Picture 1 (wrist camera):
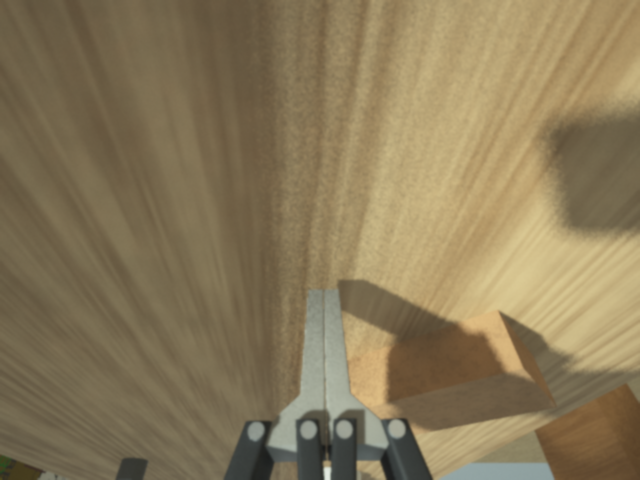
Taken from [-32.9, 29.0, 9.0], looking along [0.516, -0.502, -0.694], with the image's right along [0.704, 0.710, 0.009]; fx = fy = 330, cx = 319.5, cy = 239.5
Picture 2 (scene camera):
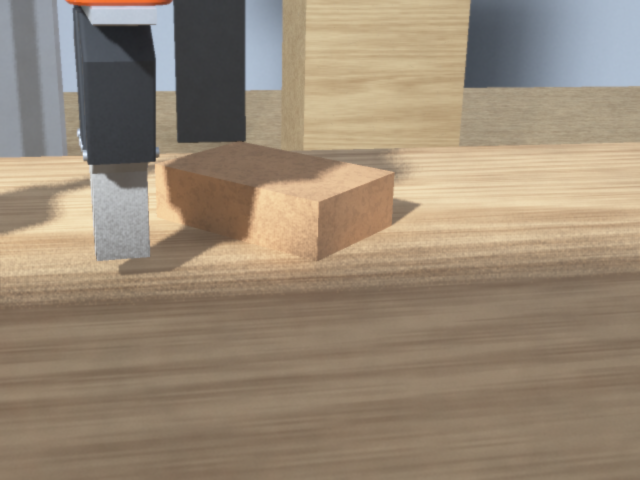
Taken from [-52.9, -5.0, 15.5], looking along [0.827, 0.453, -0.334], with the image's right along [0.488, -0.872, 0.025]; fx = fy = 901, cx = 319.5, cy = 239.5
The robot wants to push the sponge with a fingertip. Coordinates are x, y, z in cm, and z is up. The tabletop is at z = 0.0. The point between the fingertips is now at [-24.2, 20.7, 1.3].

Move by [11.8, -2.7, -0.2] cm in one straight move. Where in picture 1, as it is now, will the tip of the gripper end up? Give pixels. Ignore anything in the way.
[420, 388]

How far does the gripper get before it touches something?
About 6.3 cm

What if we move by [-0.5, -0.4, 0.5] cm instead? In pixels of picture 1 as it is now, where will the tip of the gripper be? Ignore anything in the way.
[309, 314]

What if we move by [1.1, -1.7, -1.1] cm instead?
[313, 309]

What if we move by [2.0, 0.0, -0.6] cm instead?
[353, 311]

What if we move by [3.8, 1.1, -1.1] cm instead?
[393, 306]

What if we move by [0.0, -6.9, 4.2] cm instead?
[213, 449]
